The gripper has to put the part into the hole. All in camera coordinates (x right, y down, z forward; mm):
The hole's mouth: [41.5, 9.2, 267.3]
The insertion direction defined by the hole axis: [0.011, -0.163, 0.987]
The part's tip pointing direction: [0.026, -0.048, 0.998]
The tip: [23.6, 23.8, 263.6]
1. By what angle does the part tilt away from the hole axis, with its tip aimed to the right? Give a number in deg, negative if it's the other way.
1

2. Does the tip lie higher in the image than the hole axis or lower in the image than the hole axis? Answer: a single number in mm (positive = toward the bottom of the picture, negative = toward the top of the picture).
14

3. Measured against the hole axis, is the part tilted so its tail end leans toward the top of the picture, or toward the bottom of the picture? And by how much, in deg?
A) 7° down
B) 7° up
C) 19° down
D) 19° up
B

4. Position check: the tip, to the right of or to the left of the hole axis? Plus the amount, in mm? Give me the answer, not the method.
18 mm left
